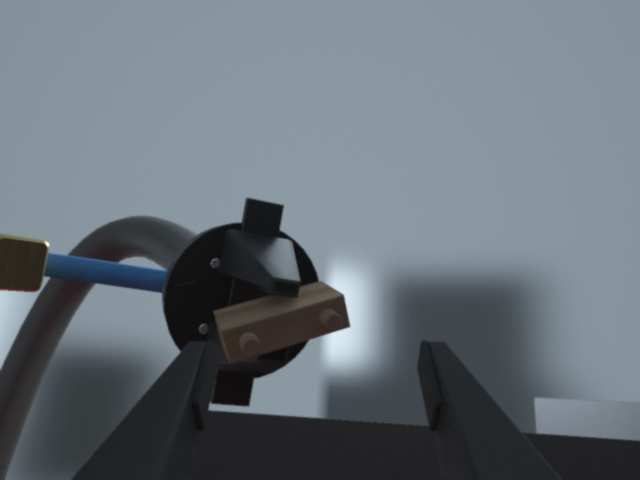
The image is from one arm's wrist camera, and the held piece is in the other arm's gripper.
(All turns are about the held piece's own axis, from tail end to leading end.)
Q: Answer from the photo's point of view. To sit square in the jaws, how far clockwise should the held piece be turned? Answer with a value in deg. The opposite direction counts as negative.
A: 24
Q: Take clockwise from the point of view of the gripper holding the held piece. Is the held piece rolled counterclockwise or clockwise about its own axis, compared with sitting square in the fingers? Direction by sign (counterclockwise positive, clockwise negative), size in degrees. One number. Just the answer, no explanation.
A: -24
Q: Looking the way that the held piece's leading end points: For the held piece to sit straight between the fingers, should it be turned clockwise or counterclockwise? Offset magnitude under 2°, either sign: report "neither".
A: Counterclockwise
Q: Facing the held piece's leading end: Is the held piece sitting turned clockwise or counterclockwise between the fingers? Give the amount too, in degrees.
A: Counterclockwise, 24°
